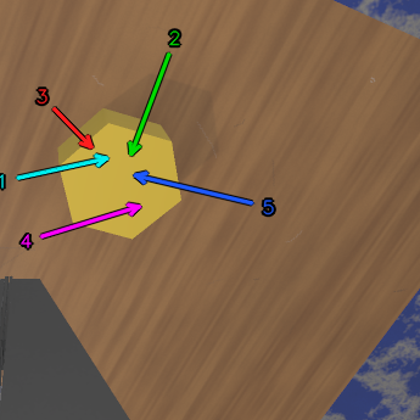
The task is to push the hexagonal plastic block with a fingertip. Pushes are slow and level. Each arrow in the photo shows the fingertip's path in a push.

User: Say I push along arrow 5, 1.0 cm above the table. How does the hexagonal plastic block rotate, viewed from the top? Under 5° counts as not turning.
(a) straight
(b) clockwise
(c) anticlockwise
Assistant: a
